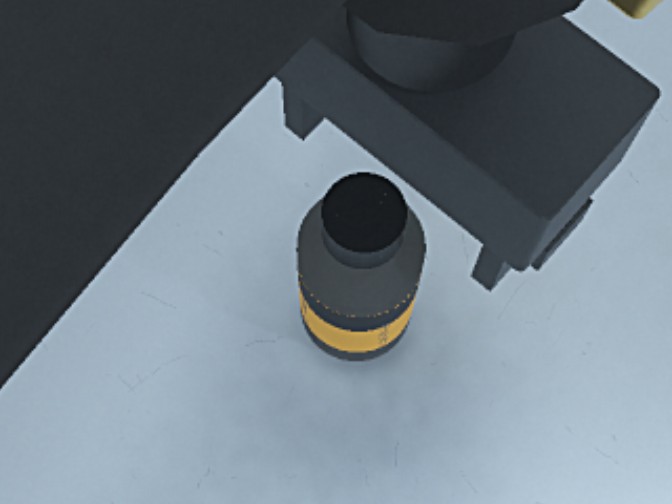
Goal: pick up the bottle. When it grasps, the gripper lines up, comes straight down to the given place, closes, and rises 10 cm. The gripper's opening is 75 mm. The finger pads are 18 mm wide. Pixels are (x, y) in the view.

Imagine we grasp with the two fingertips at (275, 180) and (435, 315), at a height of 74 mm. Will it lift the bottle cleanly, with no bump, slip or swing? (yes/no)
yes
